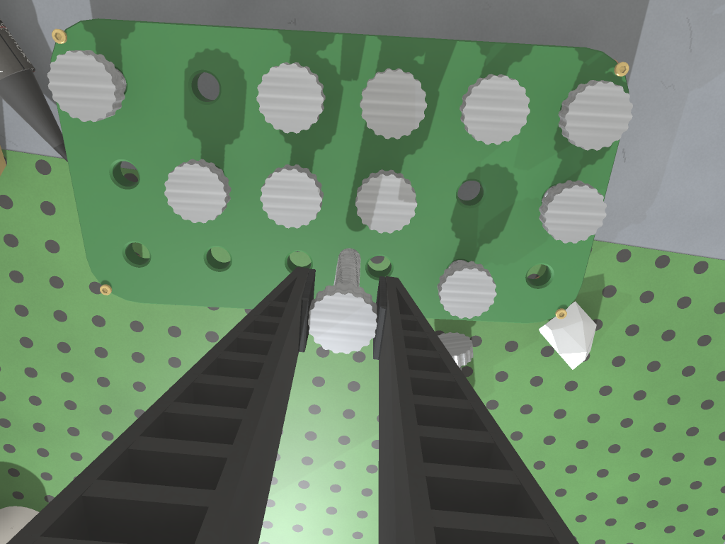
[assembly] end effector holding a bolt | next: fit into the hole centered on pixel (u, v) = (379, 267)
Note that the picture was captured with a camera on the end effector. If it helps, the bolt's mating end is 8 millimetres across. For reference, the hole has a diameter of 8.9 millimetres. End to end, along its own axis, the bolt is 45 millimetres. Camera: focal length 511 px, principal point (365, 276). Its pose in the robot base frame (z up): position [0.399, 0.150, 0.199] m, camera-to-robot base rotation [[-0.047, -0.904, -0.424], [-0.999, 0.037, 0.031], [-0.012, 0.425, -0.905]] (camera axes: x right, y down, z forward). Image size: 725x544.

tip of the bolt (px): (349, 258)
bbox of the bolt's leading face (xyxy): [338, 247, 360, 268]
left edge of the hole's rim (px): (367, 267)
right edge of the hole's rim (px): (391, 268)
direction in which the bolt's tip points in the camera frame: [0.01, -0.43, 0.91]
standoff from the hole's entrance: 0.7 cm
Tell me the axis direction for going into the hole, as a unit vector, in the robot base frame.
[0.00, 0.00, -1.00]
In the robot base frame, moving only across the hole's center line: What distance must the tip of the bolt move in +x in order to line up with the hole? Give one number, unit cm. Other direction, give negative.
-0.7
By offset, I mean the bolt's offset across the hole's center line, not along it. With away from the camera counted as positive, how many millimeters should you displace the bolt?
6 mm
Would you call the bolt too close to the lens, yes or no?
Yes
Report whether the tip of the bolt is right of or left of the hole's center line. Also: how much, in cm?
1.1 cm left
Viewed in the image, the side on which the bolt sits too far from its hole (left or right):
Left
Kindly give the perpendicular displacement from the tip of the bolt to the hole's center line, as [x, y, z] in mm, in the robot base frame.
[-7.1, -10.3, 0.0]
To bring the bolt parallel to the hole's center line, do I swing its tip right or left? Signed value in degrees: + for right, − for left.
0
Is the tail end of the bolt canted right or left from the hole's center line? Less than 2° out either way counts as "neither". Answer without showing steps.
neither
